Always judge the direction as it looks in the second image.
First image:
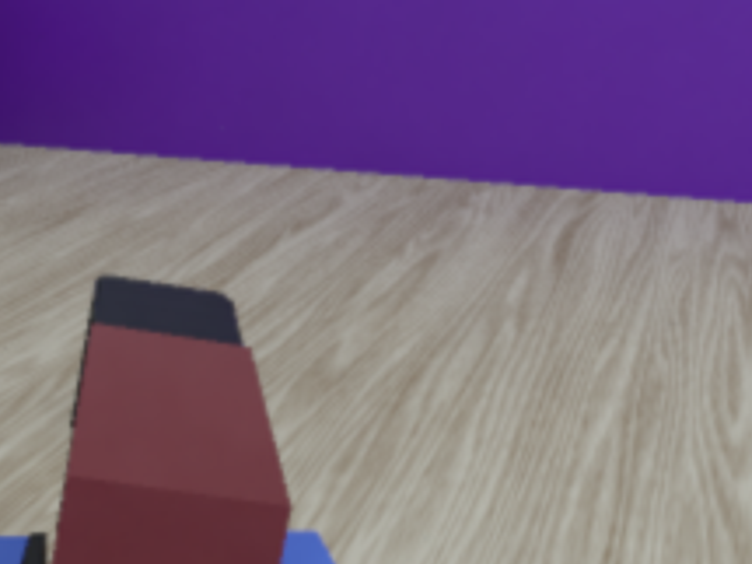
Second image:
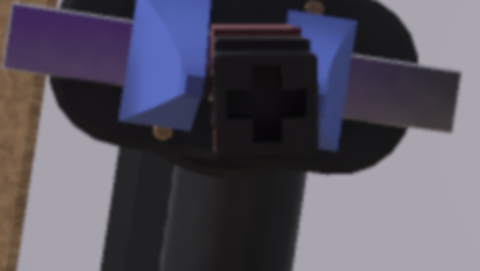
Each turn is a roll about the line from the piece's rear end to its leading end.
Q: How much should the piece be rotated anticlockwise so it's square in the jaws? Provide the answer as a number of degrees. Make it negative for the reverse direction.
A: -9.3
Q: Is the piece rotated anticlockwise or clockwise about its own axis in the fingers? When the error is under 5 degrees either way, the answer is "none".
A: Anticlockwise
